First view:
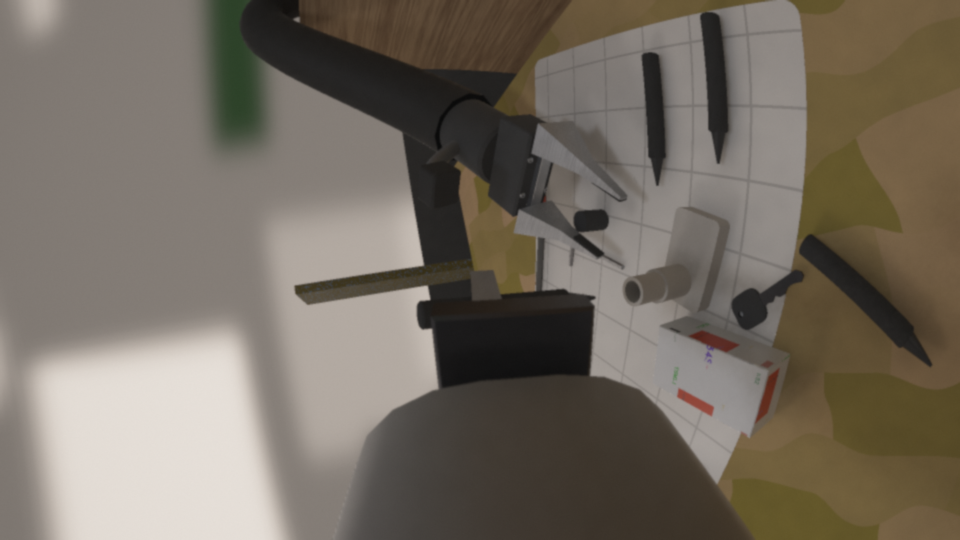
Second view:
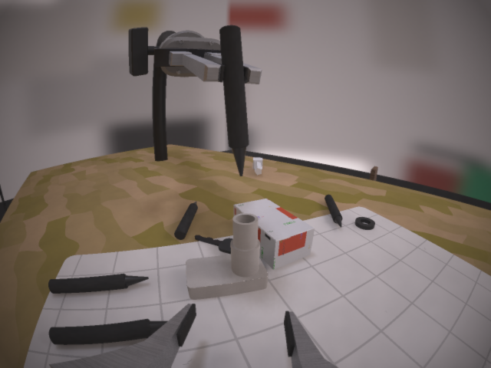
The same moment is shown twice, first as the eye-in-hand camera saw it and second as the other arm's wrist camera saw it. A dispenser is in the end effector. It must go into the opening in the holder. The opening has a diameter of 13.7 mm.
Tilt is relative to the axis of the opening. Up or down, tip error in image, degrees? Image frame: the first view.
Down 5°

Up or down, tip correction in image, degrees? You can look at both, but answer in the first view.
Up 5°
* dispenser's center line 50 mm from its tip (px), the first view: (514, 306)
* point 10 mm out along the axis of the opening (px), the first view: (620, 294)
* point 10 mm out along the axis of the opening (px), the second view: (245, 205)
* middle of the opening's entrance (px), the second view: (245, 218)
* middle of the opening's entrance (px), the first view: (632, 291)
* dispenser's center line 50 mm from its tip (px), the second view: (235, 99)

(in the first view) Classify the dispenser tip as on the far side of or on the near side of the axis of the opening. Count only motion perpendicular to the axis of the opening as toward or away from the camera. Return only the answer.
near side

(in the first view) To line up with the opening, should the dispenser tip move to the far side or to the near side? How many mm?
far side, 2.5 mm
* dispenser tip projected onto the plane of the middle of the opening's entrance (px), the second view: (241, 218)
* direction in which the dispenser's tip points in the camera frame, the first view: [0.92, -0.06, 0.38]
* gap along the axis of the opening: 31.5 mm
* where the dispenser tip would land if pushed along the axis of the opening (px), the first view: (634, 288)

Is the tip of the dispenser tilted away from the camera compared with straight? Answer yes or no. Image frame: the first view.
yes

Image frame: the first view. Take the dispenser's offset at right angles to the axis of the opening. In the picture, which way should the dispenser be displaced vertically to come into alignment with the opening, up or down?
Down
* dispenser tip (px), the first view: (594, 297)
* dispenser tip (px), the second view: (241, 175)
